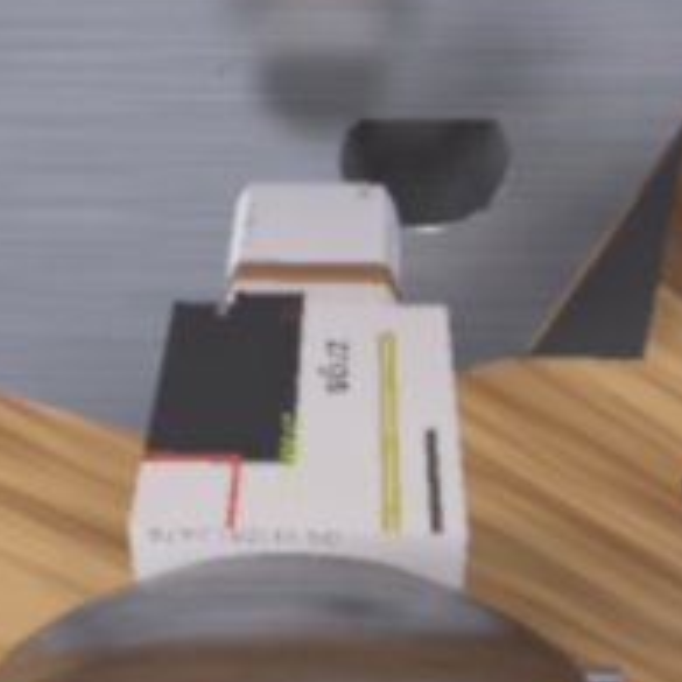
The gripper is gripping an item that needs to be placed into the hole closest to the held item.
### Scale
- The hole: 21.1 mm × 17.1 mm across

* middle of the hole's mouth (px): [424, 163]
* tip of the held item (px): [316, 219]
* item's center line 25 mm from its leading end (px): [309, 366]
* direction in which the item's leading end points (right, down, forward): [0.04, -0.51, 0.86]
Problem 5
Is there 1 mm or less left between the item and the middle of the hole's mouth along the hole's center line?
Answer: no
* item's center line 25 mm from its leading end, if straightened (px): [311, 377]
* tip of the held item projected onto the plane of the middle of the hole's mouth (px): [319, 148]
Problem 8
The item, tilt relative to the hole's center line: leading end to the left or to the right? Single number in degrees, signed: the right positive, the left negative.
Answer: 0.3
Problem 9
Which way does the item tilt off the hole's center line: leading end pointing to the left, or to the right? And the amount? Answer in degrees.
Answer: 0.3° right
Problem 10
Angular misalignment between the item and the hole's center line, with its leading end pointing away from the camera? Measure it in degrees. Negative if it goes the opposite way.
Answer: 3.3
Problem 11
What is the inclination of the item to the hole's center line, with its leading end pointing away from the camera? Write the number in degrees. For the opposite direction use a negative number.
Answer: 3.3
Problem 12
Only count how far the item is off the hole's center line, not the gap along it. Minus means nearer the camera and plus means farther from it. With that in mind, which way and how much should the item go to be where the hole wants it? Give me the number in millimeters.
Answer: +2.8 mm
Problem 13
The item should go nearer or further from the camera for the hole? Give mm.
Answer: Further, 2.8 mm.
